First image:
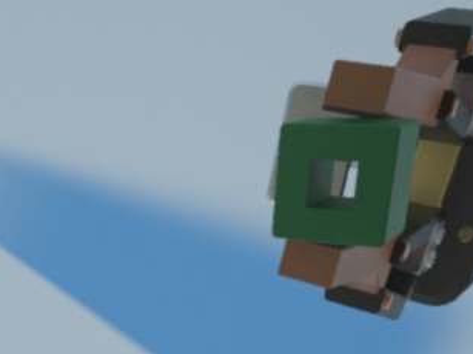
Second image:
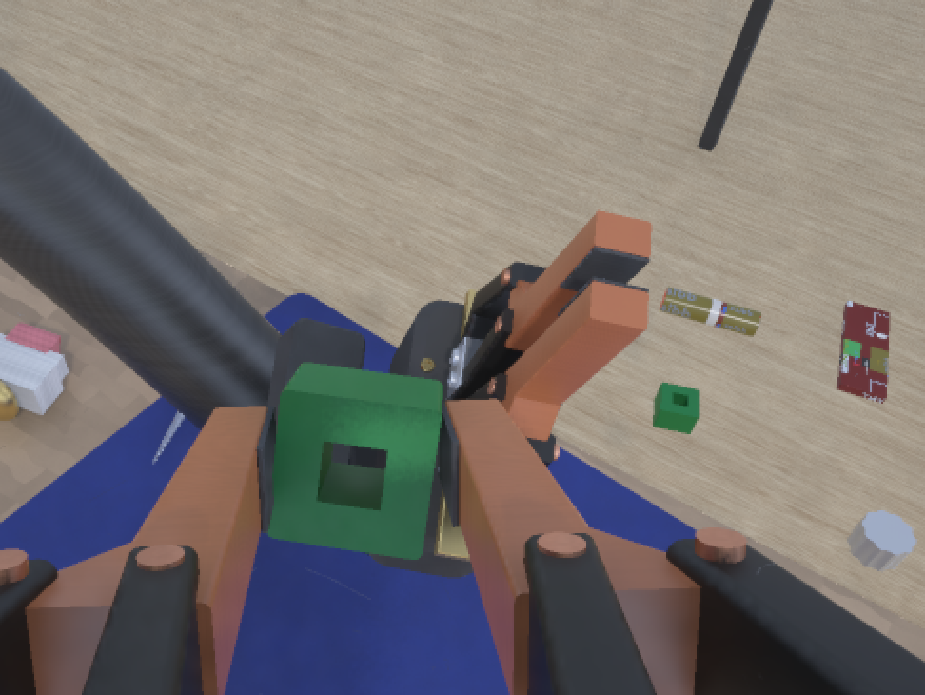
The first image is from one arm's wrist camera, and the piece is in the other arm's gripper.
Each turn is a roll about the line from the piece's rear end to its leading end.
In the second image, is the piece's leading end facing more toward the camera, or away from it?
Away
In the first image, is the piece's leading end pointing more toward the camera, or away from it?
Toward
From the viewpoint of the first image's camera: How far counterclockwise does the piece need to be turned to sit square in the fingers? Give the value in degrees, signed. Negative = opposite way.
-8
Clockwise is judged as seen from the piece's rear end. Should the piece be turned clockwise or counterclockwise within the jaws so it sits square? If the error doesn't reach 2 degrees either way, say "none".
Counterclockwise
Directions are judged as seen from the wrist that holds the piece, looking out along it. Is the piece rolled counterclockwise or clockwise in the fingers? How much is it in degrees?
Clockwise, 8 degrees
